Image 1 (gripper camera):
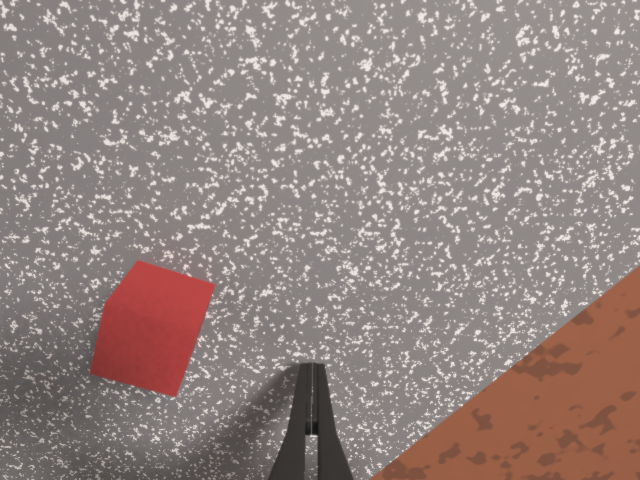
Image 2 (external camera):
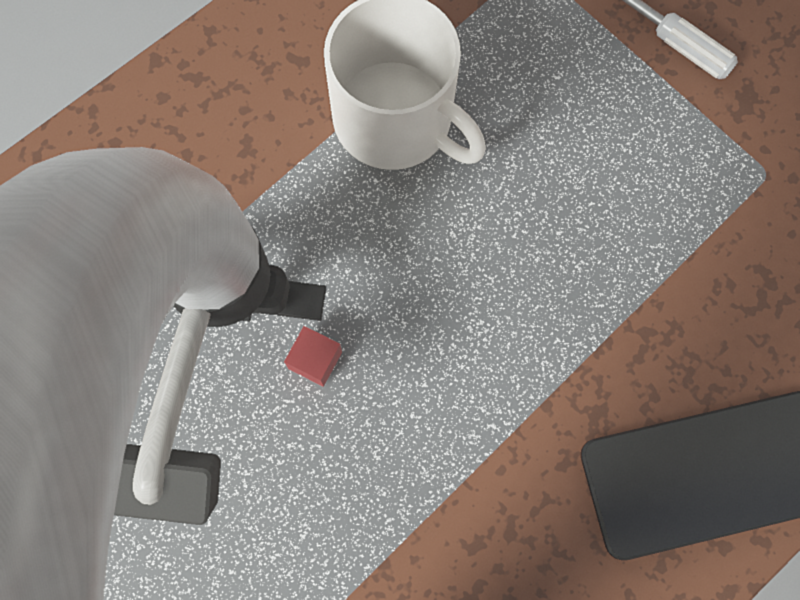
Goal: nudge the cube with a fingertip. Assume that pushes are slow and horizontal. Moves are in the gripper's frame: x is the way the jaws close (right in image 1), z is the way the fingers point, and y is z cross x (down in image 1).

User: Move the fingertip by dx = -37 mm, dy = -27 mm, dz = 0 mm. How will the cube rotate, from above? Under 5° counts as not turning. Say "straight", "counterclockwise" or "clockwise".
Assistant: counterclockwise

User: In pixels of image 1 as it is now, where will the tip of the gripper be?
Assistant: (200, 302)

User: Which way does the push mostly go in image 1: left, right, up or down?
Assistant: left

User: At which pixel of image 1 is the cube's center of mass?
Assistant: (156, 326)

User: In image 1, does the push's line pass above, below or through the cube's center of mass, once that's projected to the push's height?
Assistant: Above it
